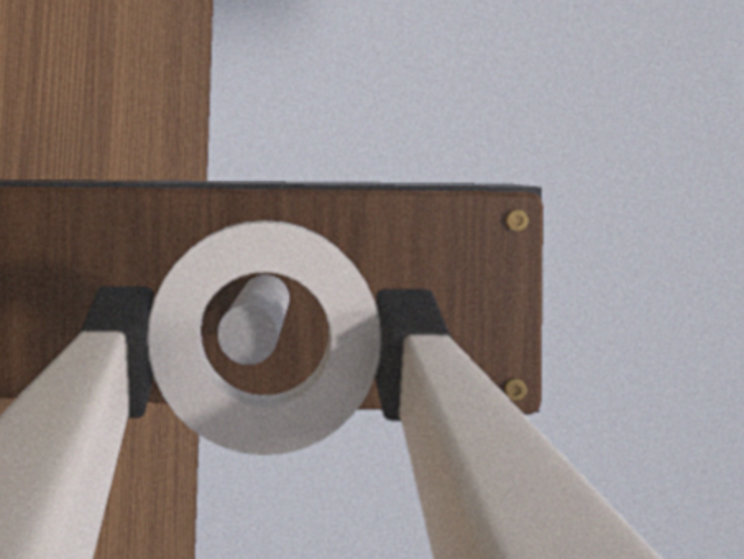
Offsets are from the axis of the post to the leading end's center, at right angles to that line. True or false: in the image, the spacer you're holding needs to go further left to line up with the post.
True
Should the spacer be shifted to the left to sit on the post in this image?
Yes
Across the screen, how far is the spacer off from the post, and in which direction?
3 mm to the right
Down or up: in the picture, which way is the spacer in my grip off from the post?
up
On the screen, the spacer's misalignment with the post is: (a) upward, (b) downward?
(a) upward
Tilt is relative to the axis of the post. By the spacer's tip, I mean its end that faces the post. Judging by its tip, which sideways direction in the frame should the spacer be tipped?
Right
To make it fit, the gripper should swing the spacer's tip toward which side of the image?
Right
